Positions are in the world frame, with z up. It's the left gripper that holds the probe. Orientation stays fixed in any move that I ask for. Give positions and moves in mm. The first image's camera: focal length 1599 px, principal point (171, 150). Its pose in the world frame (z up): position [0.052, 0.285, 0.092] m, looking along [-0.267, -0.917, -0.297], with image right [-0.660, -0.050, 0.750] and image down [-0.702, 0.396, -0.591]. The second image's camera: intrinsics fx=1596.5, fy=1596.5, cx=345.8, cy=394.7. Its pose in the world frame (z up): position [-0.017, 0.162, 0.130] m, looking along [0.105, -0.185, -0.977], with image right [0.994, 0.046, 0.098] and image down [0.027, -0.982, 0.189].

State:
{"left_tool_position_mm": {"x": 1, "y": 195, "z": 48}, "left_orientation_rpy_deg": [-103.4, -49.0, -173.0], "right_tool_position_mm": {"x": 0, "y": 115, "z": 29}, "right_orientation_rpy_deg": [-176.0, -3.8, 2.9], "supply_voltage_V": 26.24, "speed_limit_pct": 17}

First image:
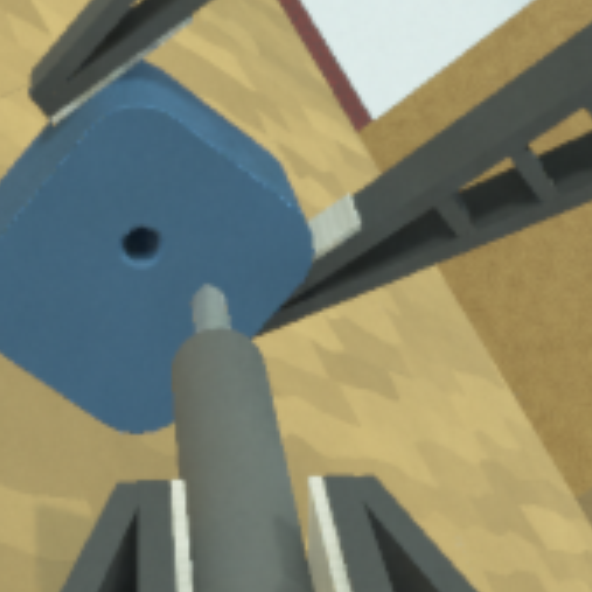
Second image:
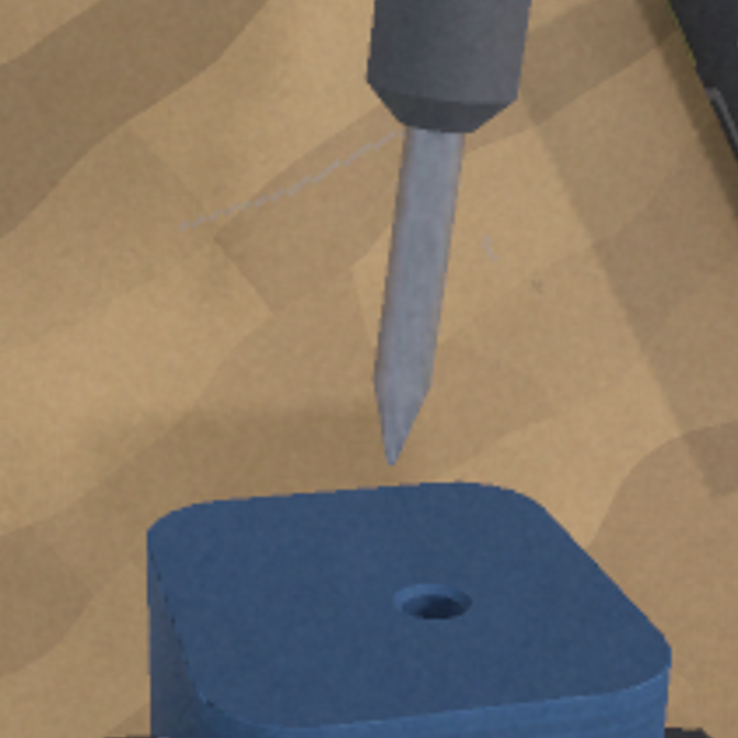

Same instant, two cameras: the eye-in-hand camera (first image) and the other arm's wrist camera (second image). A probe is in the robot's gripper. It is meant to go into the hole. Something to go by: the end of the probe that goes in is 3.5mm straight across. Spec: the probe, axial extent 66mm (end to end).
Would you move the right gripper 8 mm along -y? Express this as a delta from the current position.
{"x": 0, "y": -8, "z": 0}
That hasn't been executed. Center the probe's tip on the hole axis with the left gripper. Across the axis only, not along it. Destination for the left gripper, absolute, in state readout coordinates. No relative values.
{"x": 5, "y": 196, "z": 43}
